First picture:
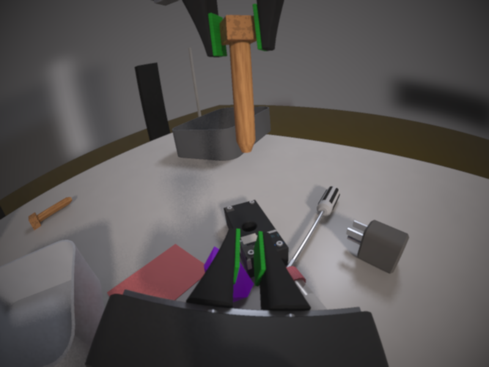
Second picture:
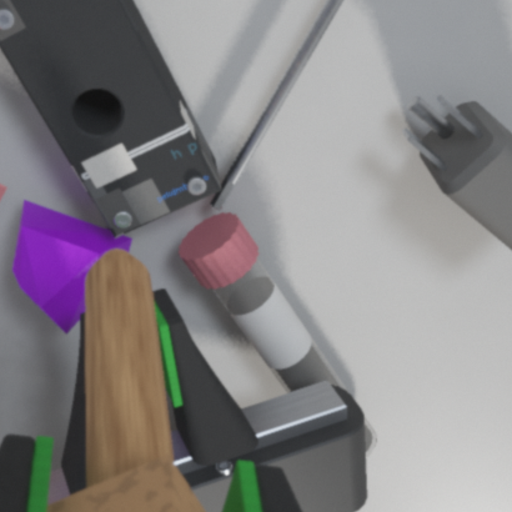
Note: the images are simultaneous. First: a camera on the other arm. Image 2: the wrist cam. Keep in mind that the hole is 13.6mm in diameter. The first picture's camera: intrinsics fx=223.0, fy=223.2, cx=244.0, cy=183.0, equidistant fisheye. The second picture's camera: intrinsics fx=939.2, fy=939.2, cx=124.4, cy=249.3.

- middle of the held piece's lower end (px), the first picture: (246, 151)
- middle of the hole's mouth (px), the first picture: (248, 226)
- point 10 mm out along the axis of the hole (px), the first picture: (247, 217)
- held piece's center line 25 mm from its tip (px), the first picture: (244, 116)
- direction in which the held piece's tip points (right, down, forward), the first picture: [0.06, 0.89, 0.45]
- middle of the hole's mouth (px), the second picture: (97, 113)
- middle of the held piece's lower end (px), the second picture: (116, 263)
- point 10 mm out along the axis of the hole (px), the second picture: (96, 127)
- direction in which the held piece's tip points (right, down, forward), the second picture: [-0.04, -0.48, 0.87]
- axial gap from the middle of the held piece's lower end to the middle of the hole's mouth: 71.3 mm
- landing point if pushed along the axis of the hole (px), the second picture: (118, 127)
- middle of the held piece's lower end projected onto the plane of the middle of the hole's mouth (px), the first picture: (254, 229)

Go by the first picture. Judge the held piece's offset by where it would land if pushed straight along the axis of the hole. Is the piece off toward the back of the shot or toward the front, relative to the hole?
Toward the front

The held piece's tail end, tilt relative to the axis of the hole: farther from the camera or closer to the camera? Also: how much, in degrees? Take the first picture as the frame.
1° farther

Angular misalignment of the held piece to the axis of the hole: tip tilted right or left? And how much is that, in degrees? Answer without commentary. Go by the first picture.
3° left

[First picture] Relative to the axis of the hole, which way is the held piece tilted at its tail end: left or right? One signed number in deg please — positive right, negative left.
+3

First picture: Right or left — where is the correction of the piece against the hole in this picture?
Left

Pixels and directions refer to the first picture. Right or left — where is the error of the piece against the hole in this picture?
Right
